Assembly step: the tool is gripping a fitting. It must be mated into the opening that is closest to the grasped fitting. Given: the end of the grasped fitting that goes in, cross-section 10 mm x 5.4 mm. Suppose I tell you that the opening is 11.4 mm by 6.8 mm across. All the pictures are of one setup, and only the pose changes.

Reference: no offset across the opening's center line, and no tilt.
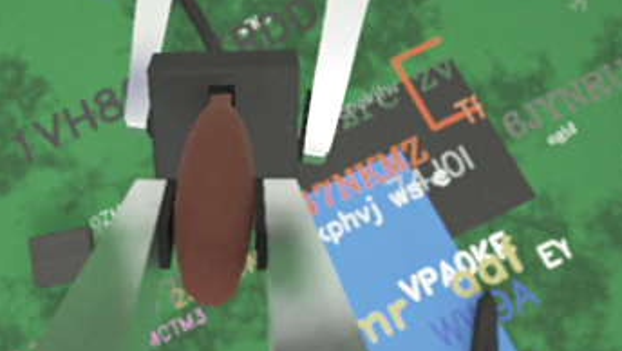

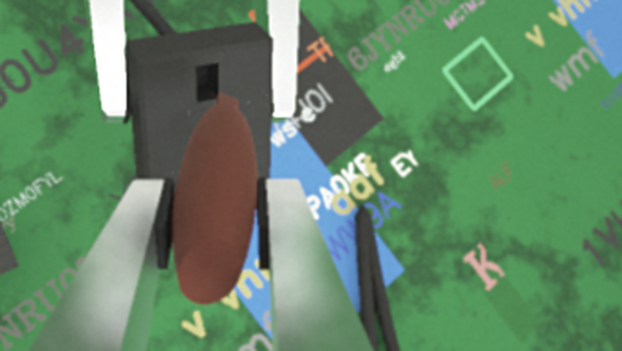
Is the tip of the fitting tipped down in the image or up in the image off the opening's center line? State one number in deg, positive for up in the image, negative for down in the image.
-4
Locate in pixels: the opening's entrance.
(207, 82)
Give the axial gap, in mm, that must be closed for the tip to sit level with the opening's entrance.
18 mm
